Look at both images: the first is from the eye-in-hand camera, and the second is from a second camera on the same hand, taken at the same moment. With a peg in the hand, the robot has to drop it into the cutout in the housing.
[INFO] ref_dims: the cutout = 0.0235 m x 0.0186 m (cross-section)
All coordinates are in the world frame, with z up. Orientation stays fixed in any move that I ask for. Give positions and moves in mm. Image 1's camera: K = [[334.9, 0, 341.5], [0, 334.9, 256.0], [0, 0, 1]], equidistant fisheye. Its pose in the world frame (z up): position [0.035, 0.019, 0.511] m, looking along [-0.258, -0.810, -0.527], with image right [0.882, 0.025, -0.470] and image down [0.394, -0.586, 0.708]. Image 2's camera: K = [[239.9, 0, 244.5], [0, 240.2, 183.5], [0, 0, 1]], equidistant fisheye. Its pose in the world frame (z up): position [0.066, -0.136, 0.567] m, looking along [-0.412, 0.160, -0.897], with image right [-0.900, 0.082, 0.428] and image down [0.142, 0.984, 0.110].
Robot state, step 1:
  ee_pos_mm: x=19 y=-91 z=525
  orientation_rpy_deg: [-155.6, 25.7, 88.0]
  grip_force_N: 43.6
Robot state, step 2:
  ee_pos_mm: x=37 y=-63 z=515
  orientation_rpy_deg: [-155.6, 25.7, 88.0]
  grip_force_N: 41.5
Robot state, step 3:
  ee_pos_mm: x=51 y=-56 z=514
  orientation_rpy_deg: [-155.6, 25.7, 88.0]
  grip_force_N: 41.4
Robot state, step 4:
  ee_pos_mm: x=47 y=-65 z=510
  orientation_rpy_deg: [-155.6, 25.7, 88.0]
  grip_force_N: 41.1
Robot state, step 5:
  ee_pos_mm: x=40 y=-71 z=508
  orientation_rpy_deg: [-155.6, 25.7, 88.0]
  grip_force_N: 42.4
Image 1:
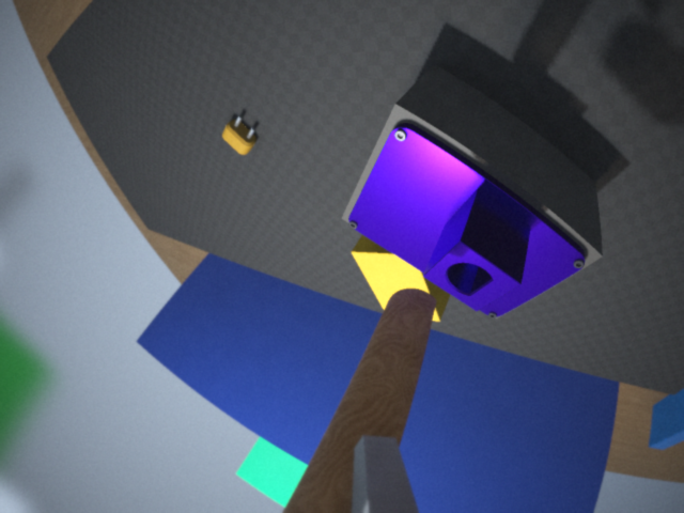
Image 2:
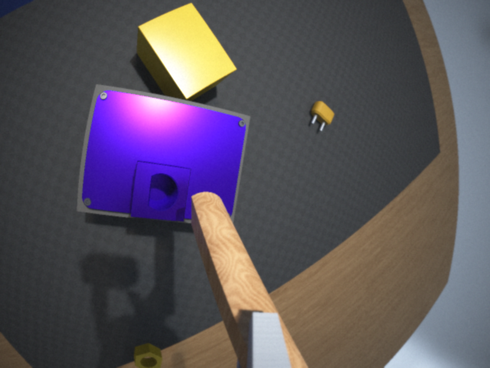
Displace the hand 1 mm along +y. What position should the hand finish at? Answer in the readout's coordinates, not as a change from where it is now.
x=40 y=-70 z=508

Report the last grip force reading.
42.4 N

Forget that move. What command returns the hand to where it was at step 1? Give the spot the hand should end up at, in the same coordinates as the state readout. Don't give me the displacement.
x=19 y=-91 z=525

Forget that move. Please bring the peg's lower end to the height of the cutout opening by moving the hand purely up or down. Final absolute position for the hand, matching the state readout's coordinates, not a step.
x=40 y=-71 z=476
